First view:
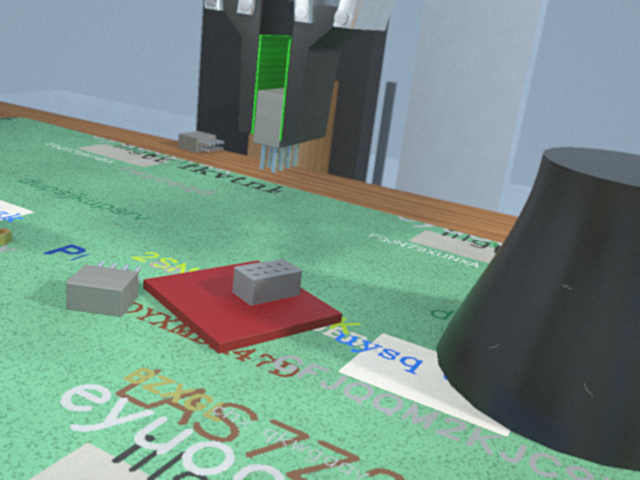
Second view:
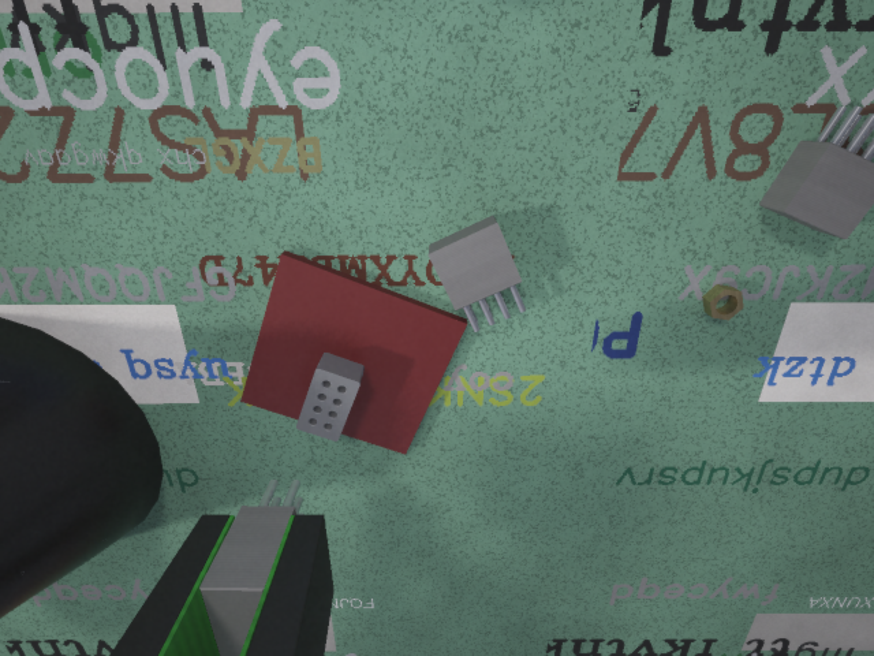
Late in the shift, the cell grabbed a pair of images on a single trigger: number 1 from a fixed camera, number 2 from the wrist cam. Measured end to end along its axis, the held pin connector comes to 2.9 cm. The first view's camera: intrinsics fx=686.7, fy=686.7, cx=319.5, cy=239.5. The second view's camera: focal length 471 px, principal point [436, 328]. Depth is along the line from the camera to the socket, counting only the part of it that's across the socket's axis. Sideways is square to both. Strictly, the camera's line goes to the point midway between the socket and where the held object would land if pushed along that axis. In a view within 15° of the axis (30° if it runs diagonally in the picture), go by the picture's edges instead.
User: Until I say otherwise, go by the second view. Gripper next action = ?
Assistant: Turn the held pin connector 22 degrees clockwise, as seen from its back end. Then push it straight in.
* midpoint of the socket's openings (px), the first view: [268, 268]
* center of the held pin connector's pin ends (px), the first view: [278, 167]
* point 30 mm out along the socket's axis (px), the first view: [275, 198]
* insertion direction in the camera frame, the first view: [-0.12, 0.94, 0.33]
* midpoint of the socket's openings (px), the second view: [327, 406]
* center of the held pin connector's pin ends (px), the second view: [289, 507]
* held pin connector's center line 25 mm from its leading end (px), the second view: [249, 608]
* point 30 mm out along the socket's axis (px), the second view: [302, 471]
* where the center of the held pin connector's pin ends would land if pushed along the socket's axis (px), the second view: [327, 406]
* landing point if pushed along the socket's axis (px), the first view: [268, 268]
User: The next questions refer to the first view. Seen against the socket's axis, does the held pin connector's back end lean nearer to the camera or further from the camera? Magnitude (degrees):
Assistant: nearer, 1 degree
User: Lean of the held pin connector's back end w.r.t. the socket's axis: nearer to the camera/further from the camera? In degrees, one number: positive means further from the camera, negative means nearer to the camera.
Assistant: -1
